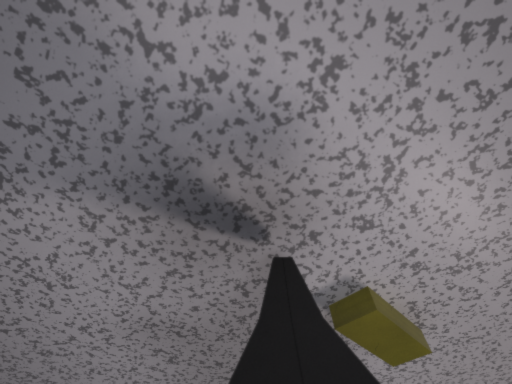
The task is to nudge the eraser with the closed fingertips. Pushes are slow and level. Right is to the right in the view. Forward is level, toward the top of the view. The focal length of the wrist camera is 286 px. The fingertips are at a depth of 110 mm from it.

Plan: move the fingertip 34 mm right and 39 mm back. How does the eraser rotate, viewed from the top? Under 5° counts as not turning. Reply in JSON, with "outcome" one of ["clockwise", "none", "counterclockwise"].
{"outcome": "none"}

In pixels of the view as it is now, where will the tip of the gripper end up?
[351, 316]
